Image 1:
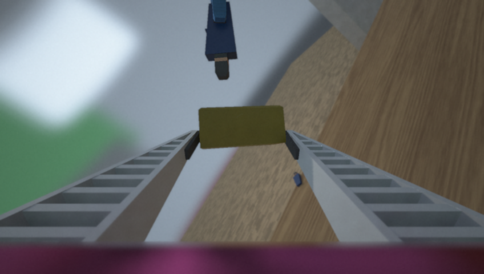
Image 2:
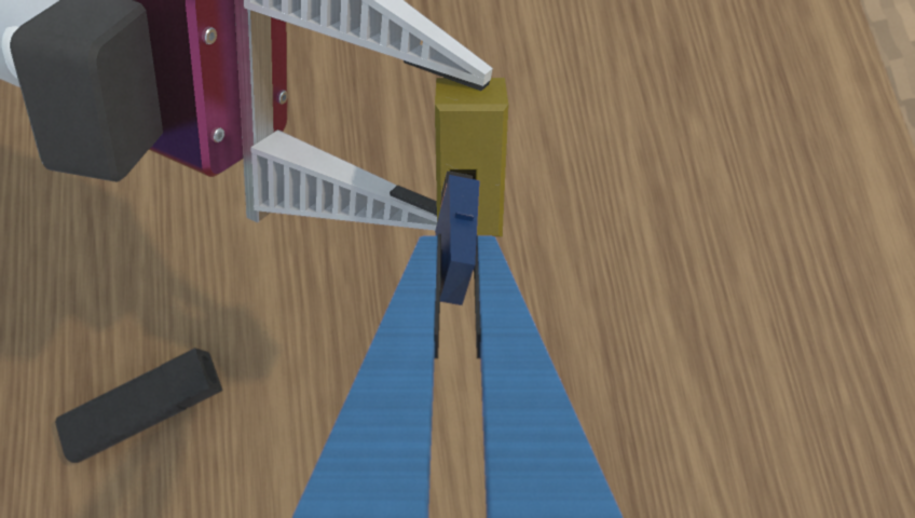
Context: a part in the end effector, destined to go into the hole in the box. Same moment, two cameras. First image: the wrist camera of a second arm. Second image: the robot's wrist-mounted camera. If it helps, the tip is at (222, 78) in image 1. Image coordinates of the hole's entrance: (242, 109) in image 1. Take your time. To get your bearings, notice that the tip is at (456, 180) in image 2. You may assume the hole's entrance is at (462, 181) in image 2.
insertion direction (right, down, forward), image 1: [0.07, 0.99, -0.09]
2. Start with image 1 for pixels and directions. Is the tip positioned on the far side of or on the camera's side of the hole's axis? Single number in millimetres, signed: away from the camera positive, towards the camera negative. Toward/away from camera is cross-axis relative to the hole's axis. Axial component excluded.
-2.9
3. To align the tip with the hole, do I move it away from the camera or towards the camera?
away
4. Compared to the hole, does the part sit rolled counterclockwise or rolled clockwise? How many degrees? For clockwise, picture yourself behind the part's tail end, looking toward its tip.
clockwise, 13°
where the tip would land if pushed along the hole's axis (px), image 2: (456, 150)
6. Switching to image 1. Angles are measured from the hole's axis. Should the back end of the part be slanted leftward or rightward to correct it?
It should be slanted leftward.
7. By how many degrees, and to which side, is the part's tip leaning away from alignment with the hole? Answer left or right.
2 degrees, left
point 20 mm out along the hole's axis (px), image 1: (240, 74)
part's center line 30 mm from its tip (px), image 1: (220, 25)
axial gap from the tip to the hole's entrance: 16.9 mm
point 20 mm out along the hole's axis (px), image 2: (463, 219)
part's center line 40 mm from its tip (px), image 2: (456, 278)
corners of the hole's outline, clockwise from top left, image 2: (449, 170), (476, 170), (476, 193), (449, 193)
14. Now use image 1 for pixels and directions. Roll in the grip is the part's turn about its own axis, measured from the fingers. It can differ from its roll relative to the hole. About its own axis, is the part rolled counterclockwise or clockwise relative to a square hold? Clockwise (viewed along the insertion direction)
clockwise
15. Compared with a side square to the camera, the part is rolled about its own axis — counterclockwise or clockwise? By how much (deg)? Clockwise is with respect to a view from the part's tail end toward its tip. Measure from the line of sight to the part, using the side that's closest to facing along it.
Hard to tell from this view: somewhere between 36° clockwise and 2° counterclockwise. A closer look or another angle would help.
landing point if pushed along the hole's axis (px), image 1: (224, 109)
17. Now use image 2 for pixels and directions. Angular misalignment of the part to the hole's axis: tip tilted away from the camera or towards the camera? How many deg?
towards, 2°
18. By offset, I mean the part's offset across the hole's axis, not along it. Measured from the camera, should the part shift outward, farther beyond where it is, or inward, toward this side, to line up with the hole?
Outward
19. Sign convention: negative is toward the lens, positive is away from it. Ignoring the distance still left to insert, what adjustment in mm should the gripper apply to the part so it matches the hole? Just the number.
10.1
